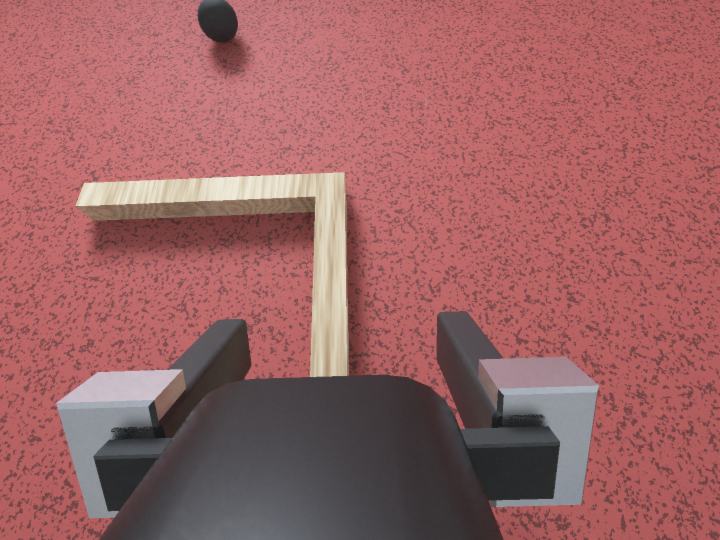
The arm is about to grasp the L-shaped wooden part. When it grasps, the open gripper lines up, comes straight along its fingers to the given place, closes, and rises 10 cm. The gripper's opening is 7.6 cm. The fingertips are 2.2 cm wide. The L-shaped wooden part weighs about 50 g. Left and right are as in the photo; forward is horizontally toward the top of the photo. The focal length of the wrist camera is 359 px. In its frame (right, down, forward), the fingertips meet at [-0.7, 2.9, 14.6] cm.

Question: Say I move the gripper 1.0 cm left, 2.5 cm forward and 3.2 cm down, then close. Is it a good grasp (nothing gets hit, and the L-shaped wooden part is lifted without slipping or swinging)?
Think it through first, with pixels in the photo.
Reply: Open fingertips: [255, 310] and [402, 304]
Their height above the table: 1.2 cm
Way in: clear.
The fingers overlap it by 1.4 cm from their tips.
Width at the pads: 1.6 cm
Once gripped, the pads press on it head-on.
Weight: about 50 g
Center of mass: [266, 252]
The pads can hold that.
Answer: Yes

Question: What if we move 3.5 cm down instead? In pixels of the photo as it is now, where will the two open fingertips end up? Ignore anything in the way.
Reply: [271, 360] and [424, 355]
